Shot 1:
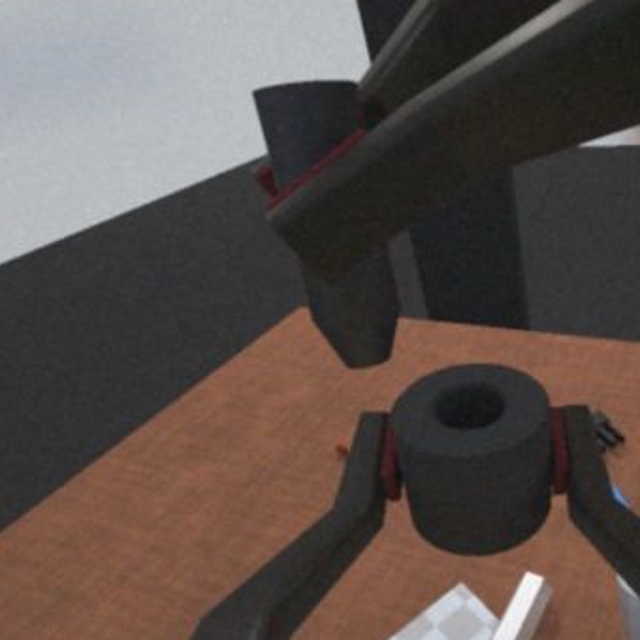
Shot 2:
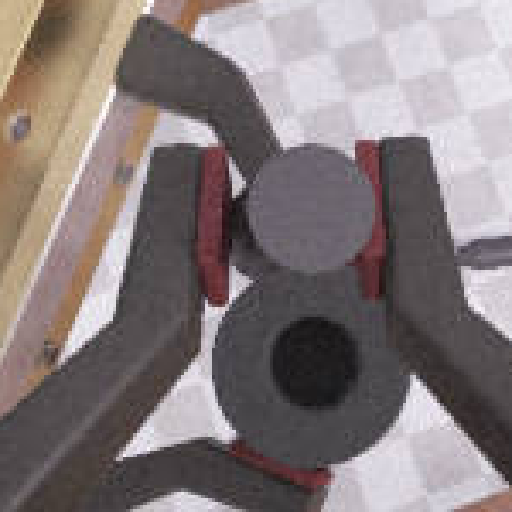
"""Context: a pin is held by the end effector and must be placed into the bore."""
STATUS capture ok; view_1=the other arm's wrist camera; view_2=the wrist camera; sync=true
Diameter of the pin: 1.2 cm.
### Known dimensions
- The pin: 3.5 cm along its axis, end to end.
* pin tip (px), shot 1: [368, 360]
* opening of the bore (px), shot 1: [470, 404]
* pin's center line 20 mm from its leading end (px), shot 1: [335, 215]
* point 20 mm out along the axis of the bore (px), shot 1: [457, 300]
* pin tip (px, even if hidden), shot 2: [263, 237]
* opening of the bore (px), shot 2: [312, 362]
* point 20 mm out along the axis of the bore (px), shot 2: [307, 366]
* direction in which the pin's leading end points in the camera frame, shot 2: [-0.23, 0.20, 0.95]
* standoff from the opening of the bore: 17 mm
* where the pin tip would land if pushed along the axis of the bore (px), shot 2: [272, 248]
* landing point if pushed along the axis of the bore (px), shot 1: [388, 449]
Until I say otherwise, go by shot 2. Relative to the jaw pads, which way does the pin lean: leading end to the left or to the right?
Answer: left
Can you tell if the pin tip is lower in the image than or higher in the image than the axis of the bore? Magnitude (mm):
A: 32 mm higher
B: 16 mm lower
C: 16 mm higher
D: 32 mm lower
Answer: C
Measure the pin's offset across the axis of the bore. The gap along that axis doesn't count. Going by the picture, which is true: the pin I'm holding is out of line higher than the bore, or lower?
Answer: higher
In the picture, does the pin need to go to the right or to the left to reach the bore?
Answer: It needs to go to the right.
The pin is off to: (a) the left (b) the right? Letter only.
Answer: a
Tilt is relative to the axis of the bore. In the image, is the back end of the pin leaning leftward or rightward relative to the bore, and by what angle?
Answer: Rightward, 12°
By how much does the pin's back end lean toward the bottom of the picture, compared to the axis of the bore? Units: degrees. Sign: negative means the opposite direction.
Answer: 1
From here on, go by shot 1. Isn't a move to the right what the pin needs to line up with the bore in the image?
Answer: Yes
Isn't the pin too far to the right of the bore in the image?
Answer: No
